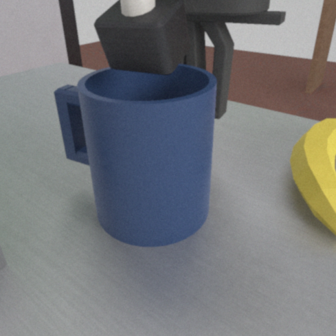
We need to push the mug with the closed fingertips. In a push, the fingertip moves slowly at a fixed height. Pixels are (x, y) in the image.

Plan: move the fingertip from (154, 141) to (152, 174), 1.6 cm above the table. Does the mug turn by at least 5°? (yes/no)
yes
